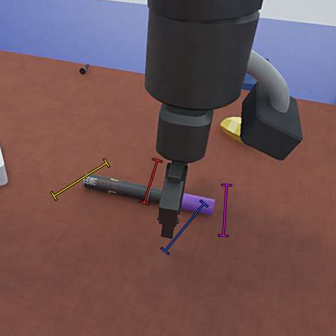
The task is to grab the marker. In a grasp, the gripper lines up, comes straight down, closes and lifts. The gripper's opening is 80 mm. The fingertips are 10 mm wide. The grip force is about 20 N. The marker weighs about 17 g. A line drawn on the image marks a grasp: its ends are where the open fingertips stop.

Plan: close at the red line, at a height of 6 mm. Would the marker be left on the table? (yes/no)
no
